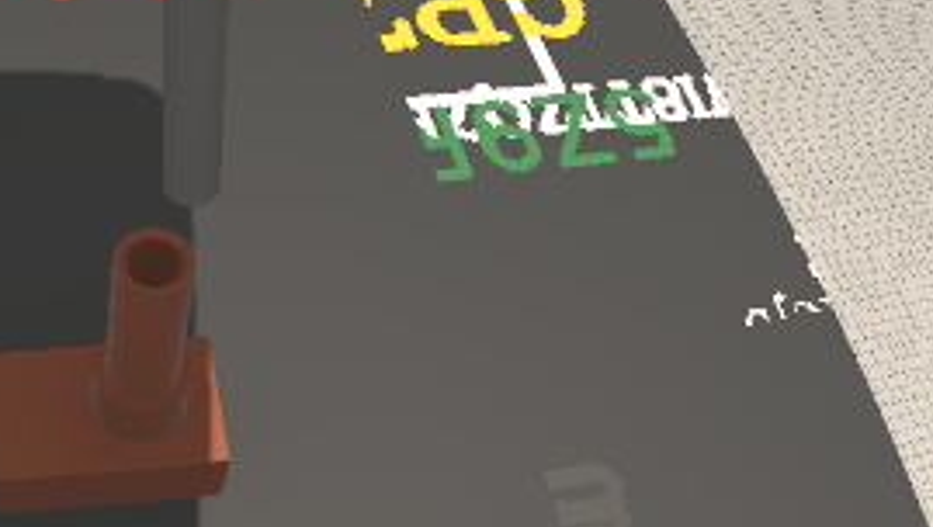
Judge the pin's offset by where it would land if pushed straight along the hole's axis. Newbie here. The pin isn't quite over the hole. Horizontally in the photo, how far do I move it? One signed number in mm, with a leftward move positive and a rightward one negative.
+3.9 mm
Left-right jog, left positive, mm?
3.9 mm
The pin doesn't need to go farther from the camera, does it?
No, it doesn't.
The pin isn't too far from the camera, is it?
Yes, it is.
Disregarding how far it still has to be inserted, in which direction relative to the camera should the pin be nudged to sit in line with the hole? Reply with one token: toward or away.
toward
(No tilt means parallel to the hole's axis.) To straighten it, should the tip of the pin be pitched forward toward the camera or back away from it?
The tip should be pitched back away from the camera.
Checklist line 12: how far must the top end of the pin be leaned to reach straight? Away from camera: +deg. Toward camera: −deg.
-4.1°
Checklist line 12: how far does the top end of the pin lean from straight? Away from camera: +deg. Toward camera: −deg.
4.1°
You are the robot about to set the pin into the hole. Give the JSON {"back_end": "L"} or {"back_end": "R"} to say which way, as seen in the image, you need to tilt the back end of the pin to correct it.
{"back_end": "R"}
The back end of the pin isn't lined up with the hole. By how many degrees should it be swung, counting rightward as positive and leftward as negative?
+3.6°
